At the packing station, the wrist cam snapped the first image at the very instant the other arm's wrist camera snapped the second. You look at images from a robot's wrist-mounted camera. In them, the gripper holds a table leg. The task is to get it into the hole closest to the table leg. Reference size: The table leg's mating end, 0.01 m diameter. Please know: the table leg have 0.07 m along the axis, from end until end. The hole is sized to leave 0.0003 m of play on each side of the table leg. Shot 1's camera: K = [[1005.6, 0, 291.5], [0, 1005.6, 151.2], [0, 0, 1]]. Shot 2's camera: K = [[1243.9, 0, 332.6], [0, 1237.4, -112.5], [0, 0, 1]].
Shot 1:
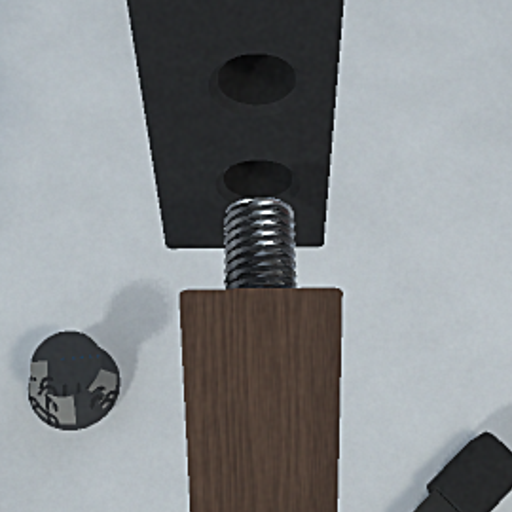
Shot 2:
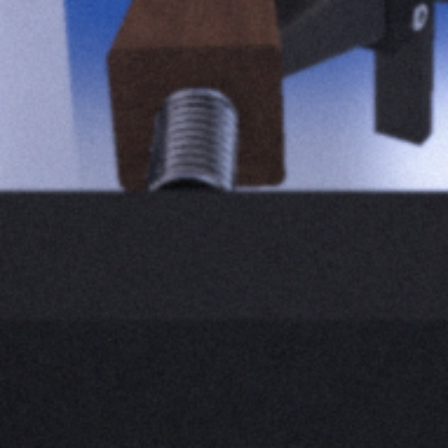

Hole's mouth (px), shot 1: [258, 185]
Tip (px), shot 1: [259, 213]
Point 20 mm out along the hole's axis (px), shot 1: [258, 302]
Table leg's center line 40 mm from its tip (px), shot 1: [263, 502]
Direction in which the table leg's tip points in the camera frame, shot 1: [-0.03, -0.82, 0.57]
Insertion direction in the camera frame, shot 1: [-0.02, -0.80, 0.60]
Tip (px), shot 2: [187, 211]
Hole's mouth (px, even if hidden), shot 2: [111, 273]
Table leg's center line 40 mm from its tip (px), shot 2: [209, 22]
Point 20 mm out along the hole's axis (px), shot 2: [139, 153]
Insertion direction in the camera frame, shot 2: [0.00, 0.40, -0.92]
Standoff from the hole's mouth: 9.4 mm
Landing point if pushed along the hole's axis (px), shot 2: [177, 271]
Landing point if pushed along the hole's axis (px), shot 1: [259, 159]
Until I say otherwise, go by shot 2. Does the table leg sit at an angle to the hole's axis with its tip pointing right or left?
Right
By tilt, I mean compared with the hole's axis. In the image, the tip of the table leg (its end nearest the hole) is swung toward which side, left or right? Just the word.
right
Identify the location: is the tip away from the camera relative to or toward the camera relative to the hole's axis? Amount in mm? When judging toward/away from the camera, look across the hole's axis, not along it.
Toward, 1.6 mm
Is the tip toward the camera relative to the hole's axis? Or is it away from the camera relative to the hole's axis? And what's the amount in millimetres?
Toward, 1.6 mm
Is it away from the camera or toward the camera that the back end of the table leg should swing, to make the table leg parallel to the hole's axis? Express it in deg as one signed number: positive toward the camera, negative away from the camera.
0
